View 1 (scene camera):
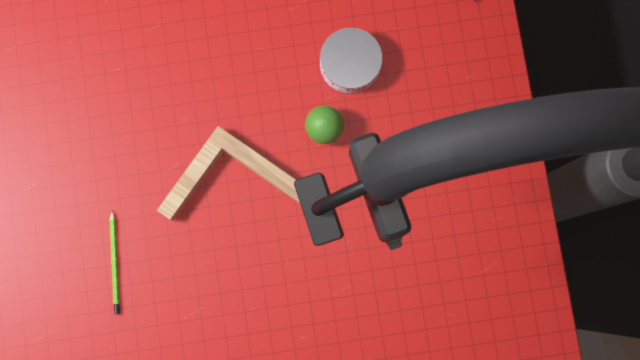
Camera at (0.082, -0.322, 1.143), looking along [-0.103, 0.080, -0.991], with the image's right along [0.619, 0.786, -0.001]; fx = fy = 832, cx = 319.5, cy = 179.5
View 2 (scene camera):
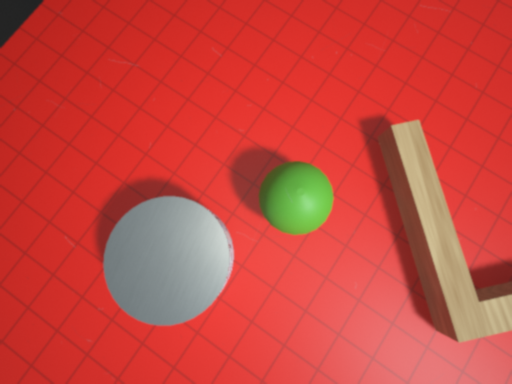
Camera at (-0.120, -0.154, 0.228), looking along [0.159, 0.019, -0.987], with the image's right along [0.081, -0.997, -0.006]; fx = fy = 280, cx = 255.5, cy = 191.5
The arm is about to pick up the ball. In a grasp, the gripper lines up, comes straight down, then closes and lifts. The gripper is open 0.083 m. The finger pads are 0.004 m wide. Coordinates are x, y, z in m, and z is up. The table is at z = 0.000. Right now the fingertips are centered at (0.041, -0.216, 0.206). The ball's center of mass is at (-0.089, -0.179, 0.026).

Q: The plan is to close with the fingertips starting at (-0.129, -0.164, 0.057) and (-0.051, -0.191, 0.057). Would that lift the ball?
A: No
